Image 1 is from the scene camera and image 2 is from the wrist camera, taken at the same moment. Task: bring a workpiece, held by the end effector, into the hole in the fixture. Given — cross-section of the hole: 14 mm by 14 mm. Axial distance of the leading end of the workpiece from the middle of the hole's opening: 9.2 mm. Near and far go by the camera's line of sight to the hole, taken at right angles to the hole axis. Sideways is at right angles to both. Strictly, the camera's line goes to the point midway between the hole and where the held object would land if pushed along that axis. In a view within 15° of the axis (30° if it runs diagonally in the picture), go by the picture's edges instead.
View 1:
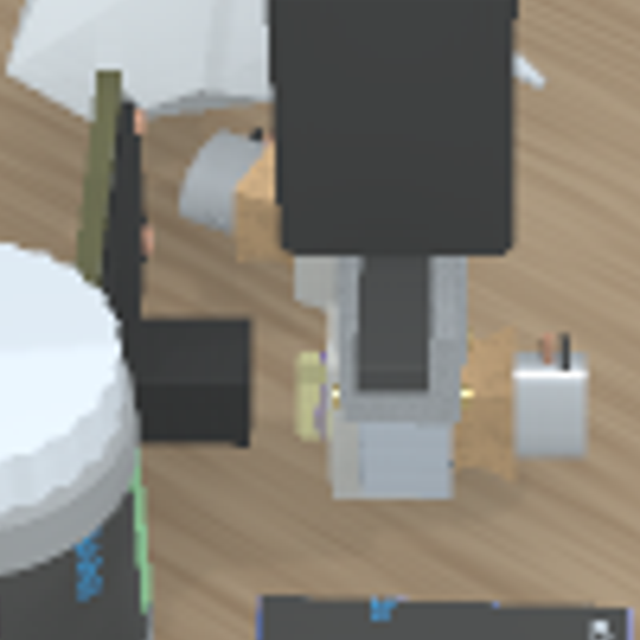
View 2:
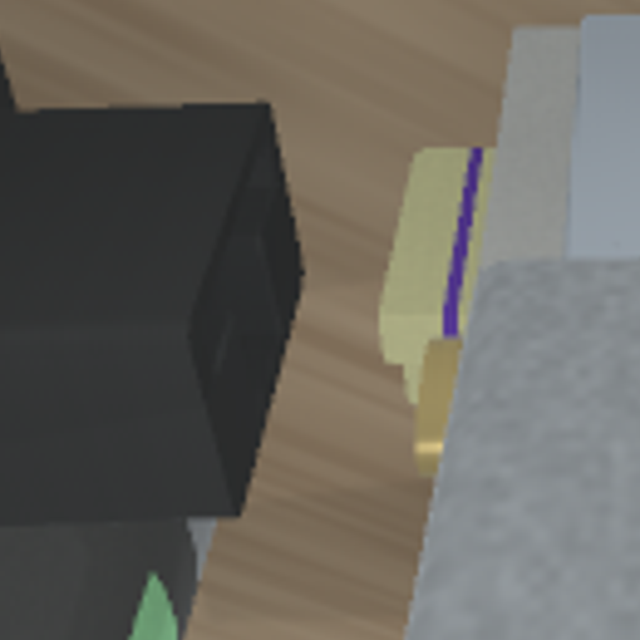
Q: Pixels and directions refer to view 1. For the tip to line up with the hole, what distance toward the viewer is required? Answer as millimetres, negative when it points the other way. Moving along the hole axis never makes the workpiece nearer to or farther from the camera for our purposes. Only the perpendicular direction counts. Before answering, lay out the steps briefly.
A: View 1: tip at (298, 402), hole at (250, 382)
View 2: tip at (405, 300), hole at (254, 299)
Let g be the gap along the axis, d the offset away from view 1's camera, and s the offset downward in view 1
s ≈ 3.8 mm
In view 1 it looks 9.2 mm out along the axis: 1.0 g + 0.06 d = 9.2
In view 2 it looks 0.4 mm across the axis (down is positive): -0.99 d - 0.11 s = 0.4
Solving: g = 9.2 mm, d = -0.8 mm
Answer: -0.8

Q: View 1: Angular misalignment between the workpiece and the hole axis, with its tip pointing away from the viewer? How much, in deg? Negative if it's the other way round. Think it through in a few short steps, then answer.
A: If it were straight, the workpiece would be seen about 88° from end-on
It's seen about 87° from end-on
Its tail end leans 88 - 87 = 1° toward the viewer, so its tip points away from the viewer
Answer: 1

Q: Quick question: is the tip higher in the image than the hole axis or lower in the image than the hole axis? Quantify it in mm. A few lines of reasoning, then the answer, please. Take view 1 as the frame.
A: Tip at (298, 402), hole at (250, 382)
Gap along the axis ≈ 9.2 mm
Pushed straight in, it lands at (250, 401)
Its miss has a component of 19.7 px toward the bottom of the picture
Scale that way ≈ 5.24 px/mm
Offset = 19.7 / 5.24 = 3.8 mm
Answer: 3.8 mm lower
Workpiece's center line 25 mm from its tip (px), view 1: (429, 403)
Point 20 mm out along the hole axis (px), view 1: (355, 382)
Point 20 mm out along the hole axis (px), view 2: (559, 288)
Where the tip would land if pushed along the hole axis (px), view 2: (270, 305)
